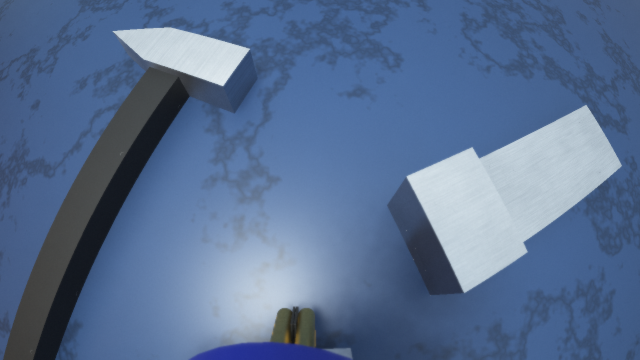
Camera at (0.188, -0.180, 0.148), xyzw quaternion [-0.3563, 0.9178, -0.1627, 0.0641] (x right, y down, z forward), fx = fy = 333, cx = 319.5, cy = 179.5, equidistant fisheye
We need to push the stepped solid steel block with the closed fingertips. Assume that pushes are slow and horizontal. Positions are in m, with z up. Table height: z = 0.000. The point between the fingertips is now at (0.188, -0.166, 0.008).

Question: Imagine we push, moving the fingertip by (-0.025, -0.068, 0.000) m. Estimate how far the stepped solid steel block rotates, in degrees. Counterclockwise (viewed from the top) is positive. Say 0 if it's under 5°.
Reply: 0

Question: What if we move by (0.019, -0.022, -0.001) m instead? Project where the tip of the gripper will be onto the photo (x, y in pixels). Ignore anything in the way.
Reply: (299, 254)
